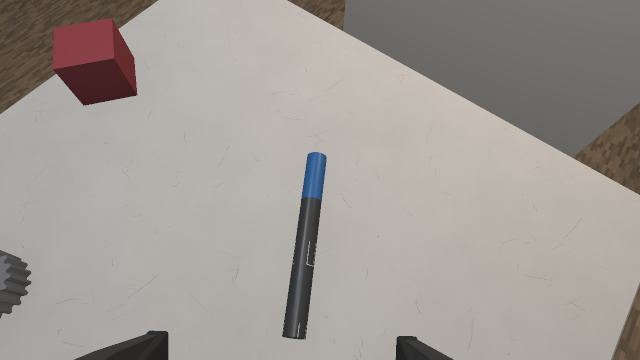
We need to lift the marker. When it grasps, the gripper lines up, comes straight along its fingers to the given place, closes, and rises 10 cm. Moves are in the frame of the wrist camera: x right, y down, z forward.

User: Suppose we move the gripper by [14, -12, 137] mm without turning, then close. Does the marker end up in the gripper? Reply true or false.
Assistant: false

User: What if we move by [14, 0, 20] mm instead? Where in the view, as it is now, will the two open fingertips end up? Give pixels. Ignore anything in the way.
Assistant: [224, 326] and [421, 330]
